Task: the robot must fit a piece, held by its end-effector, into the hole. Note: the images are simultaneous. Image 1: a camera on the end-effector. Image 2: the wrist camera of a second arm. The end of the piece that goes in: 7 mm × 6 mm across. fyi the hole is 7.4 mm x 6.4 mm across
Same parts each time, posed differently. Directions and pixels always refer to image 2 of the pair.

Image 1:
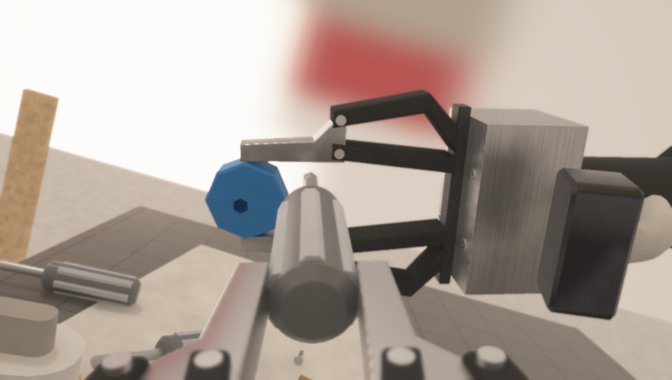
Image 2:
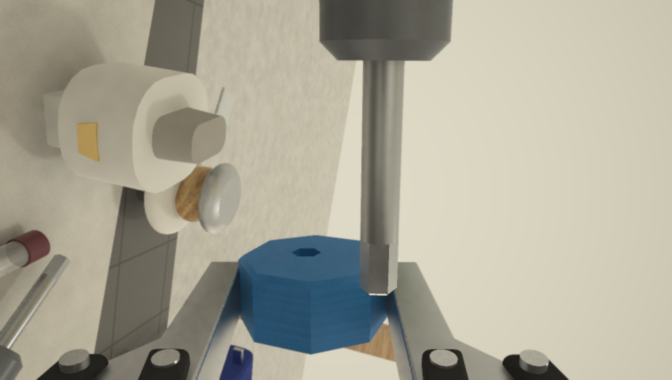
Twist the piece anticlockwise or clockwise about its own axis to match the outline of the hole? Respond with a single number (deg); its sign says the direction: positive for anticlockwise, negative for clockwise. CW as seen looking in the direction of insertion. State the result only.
5
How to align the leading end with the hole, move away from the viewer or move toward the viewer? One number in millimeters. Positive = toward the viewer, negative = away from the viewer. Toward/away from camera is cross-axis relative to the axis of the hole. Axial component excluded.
-30.7
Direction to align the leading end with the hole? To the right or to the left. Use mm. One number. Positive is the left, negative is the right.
15.3
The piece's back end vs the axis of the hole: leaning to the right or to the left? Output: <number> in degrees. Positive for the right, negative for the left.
0

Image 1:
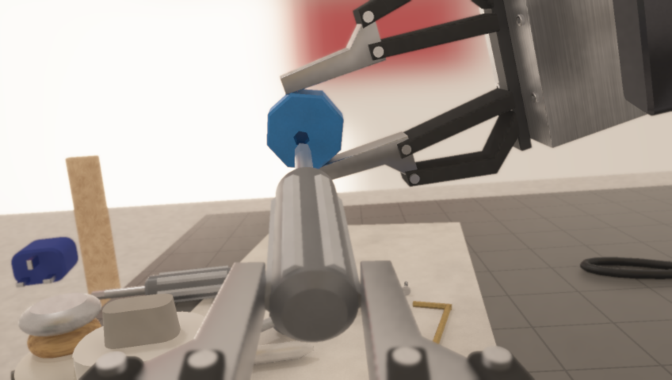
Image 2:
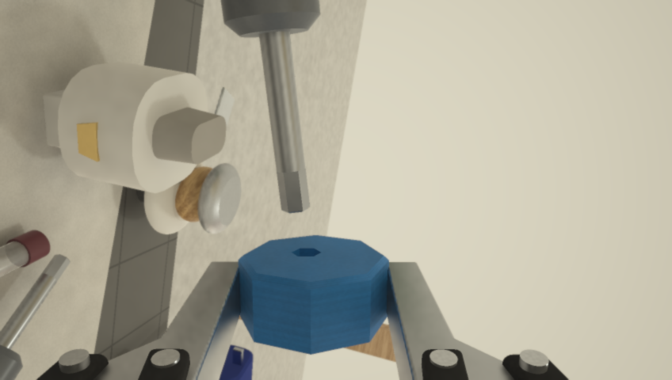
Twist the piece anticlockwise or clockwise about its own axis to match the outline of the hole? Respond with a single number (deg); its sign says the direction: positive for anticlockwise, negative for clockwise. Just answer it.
-3
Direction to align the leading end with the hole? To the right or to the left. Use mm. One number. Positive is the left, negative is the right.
-2.5
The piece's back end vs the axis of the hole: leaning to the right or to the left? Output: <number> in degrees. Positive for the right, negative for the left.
-6

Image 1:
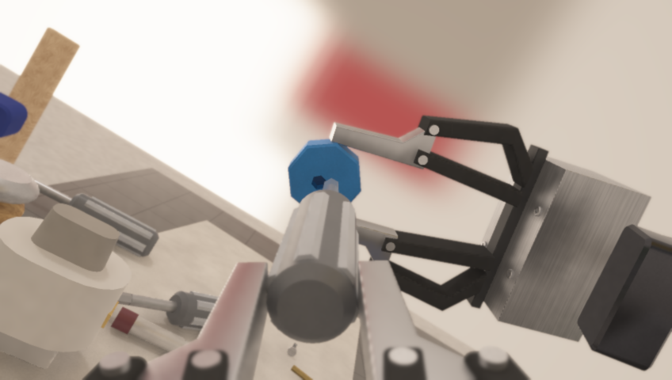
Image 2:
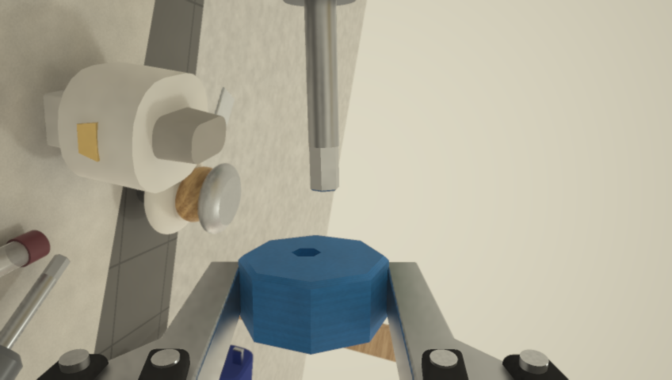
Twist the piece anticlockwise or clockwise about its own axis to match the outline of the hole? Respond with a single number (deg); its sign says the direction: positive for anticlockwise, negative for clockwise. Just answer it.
-18
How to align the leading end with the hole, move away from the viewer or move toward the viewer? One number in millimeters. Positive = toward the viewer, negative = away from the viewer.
-5.3
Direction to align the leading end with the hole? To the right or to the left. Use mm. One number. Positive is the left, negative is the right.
4.5
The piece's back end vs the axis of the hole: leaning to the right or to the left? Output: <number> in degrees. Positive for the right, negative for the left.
-2

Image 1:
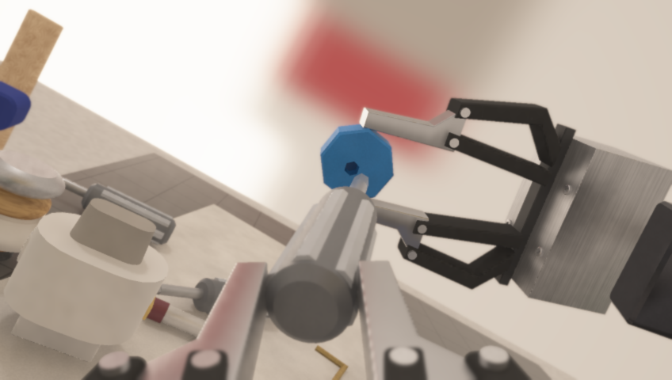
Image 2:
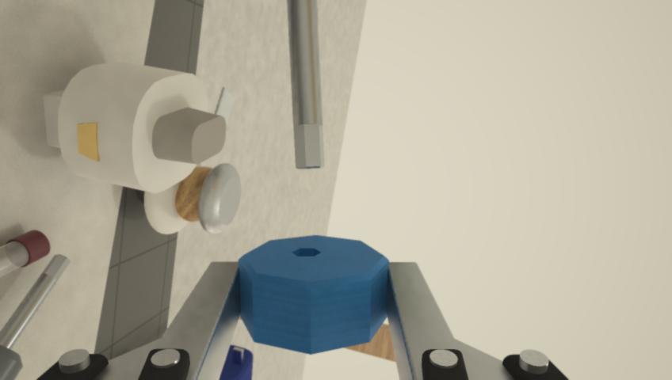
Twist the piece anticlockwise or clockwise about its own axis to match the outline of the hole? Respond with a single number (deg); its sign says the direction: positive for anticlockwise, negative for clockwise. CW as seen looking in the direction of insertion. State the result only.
-17
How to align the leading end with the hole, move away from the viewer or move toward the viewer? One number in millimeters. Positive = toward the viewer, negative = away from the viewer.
-3.1
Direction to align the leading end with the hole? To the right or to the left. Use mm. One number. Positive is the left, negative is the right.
1.1
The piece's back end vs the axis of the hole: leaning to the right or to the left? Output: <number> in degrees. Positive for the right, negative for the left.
-3

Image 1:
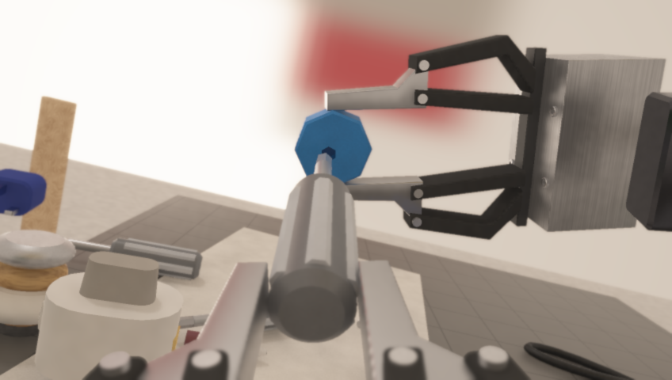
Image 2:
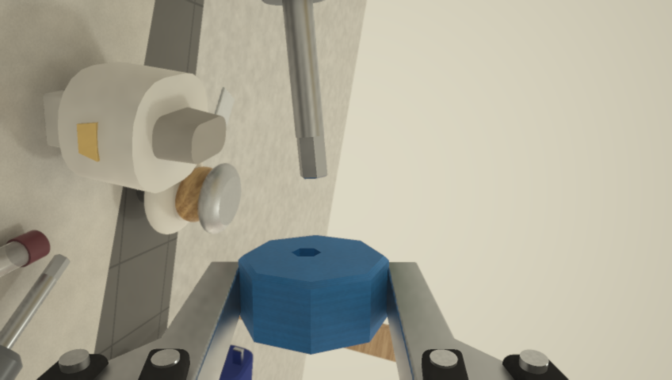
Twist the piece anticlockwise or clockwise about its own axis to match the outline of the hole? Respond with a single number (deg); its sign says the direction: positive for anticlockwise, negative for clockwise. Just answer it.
16
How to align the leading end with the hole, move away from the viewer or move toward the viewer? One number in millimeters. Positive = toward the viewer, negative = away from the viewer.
1.9
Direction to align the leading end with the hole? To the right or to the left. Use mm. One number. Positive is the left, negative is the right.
2.0
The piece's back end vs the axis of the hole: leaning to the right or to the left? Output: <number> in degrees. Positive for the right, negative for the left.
-5
